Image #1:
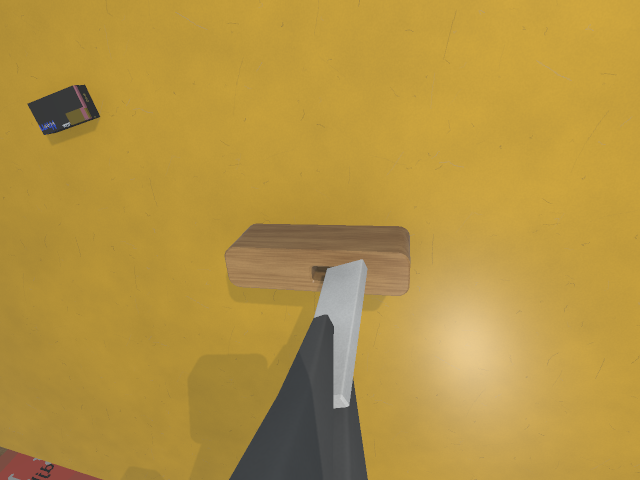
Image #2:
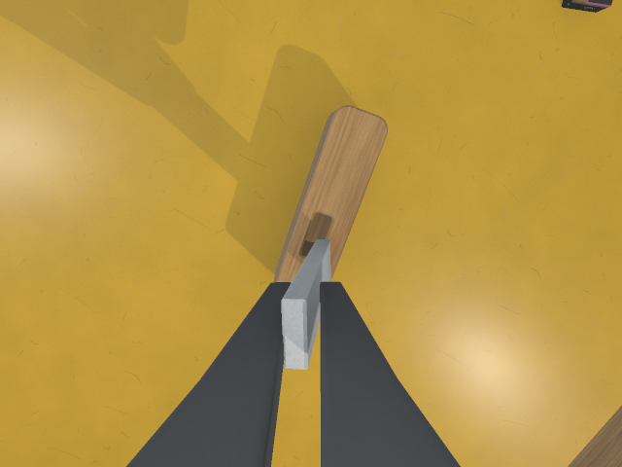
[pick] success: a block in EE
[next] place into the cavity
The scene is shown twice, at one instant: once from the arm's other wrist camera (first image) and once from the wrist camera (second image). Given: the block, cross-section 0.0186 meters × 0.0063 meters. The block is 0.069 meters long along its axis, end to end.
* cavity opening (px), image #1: (331,275)
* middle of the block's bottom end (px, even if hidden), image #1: (347,267)
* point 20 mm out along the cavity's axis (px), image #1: (323,297)
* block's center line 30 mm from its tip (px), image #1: (337,315)
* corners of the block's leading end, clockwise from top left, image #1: (328,268), (362,259), (366,267), (333,275)
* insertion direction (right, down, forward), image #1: [0.20, -0.40, 0.89]
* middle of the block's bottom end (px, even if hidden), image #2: (323,260)
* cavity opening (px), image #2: (316,236)
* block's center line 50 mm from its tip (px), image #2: (305,305)
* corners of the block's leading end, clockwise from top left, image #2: (317,240), (328,240), (329,279), (318,279)
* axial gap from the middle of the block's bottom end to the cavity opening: 2.7 mm
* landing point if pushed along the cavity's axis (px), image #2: (323,258)
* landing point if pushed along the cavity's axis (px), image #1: (348,265)
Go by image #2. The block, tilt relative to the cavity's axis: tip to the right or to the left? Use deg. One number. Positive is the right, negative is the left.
9.3
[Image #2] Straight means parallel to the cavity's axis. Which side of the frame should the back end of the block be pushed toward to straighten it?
Right
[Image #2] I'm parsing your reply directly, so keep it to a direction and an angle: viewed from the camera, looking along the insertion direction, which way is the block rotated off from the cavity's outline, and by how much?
counterclockwise 20.6°
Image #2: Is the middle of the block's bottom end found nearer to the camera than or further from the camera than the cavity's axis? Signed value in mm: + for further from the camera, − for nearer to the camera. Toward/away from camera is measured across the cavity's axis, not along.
10.1
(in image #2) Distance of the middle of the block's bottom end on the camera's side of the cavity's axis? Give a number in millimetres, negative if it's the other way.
-10.1
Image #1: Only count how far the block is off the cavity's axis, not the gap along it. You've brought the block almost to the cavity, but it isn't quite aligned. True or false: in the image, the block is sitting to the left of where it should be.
False
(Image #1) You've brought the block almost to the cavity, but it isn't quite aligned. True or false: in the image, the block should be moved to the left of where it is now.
True
